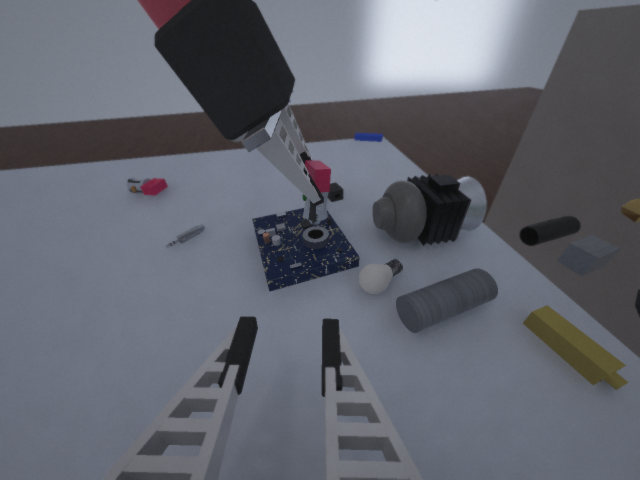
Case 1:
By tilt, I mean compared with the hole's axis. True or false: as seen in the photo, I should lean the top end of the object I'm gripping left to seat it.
True

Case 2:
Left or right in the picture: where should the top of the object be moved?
Left

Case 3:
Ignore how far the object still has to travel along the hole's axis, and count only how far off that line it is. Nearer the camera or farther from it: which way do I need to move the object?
Farther from it.

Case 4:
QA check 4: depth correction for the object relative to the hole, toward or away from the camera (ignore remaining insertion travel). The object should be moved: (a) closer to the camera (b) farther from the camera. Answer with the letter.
b

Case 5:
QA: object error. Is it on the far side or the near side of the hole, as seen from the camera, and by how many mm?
Near side, 5 mm

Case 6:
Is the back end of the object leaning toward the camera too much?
No
